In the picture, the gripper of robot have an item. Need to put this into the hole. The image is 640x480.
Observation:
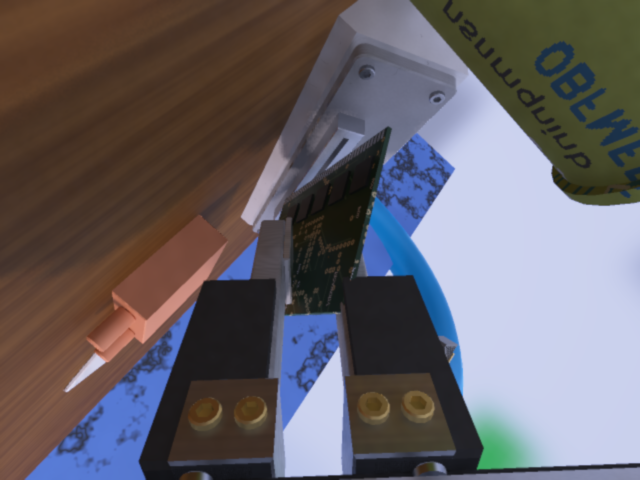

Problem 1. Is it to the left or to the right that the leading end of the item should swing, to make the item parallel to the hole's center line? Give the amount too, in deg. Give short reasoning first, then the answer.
Leading end at (326,171)
50 mm back along its center line: (292,289)
If it were straight, that would be at (317,292)
The difference has a component of 25.6 px to the left
At about 2.79 px/mm, that's 25.6 / 2.79 = 9.2 mm
Its back end leans asin(9.2 / 50) = 11° that way, so its leading end points to the right
Final answer: 11 degrees left

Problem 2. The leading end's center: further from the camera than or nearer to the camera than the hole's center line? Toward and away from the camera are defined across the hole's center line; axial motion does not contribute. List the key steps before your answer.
Leading end at (326,171), hole at (309,187)
Gap along the axis ≈ 4.9 mm
Pushed straight in, it lands at (327,160)
Its miss has a component of 28.3 px nearer to the camera
Scale that way ≈ 1.18 px/mm
Offset = 28.3 / 1.18 = 24.0 mm
Final answer: nearer

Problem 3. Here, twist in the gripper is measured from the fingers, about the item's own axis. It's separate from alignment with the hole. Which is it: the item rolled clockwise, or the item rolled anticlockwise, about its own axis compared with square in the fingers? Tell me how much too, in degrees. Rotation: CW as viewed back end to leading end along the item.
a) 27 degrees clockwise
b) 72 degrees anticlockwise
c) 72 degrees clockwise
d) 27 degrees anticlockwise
a

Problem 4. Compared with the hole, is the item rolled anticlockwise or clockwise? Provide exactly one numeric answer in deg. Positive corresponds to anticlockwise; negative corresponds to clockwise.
-8

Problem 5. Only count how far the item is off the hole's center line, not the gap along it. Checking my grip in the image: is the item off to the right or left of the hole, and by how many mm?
Right, 6.9 mm

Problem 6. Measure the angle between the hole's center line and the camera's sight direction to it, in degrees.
61

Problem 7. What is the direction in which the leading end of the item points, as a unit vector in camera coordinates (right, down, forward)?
[0.26, -0.91, 0.33]

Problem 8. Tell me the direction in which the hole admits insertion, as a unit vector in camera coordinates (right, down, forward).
[0.07, -0.93, 0.36]

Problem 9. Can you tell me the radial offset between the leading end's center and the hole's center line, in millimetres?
24.9
